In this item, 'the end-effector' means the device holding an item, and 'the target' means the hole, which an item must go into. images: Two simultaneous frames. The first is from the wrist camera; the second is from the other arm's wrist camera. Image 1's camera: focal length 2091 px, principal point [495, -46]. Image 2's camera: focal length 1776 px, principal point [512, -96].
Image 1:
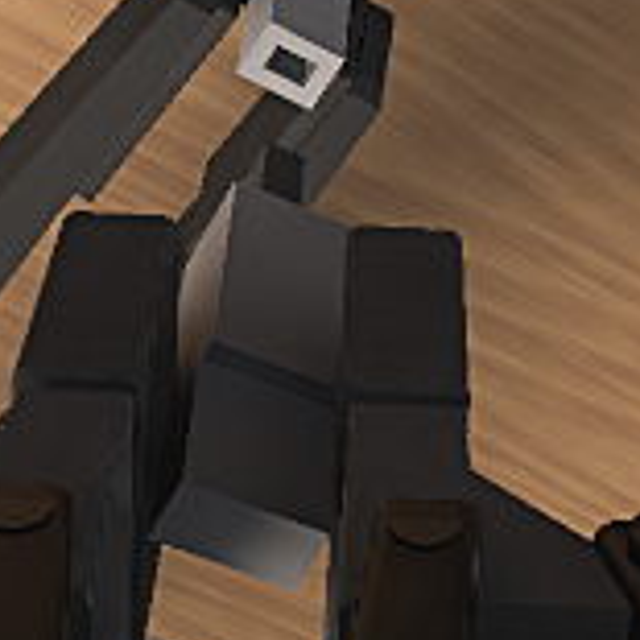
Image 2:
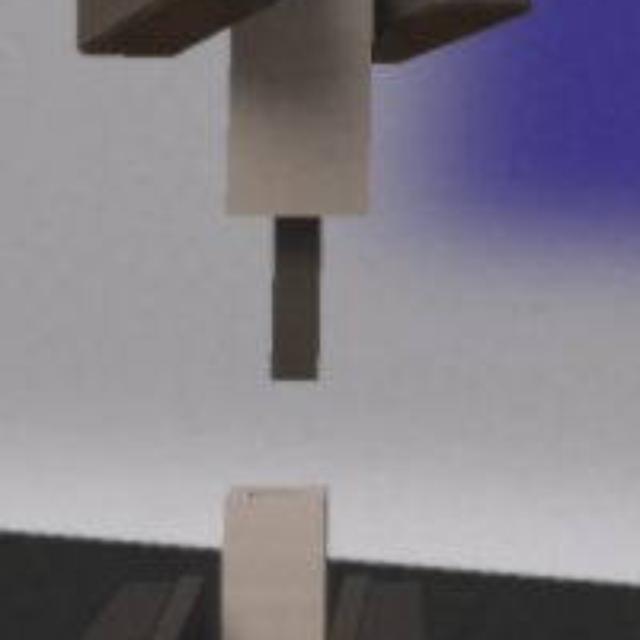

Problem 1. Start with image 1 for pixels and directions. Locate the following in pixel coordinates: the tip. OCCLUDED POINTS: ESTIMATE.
[280, 158]

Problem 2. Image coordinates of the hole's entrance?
[290, 66]

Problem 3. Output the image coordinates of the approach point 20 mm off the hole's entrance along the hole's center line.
[275, 185]

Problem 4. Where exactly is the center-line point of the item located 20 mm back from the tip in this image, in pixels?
[265, 291]

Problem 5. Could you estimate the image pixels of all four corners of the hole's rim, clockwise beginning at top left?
[277, 44], [318, 65], [303, 88], [262, 67]

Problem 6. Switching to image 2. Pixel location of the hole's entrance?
[276, 493]

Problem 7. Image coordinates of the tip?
[294, 378]

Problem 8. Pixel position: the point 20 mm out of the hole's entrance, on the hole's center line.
[279, 255]

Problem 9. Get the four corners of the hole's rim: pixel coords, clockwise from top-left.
[251, 490], [304, 489], [302, 496], [248, 497]

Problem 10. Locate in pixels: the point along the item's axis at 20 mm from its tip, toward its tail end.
[299, 139]

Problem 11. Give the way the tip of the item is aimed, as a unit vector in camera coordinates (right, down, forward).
[0.00, 0.99, -0.13]

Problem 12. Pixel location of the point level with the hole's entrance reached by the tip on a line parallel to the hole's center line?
[293, 501]

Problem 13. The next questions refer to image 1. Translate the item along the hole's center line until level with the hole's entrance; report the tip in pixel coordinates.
[287, 100]

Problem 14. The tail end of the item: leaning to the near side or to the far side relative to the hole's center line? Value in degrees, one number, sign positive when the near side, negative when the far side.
0

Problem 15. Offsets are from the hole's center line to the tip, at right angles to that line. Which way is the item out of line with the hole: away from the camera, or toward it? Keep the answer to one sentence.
It is out of line away from the camera.

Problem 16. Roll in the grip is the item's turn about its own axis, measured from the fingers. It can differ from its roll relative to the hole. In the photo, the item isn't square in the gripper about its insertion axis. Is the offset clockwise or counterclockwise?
Clockwise

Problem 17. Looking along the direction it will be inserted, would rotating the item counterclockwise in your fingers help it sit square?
Yes

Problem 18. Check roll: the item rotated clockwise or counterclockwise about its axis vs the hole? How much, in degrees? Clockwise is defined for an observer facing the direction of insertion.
Hard to tell from this view: somewhere between 21° clockwise and 8° counterclockwise. I'd look again from closer, or from another side.

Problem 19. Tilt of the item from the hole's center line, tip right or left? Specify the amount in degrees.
1° left
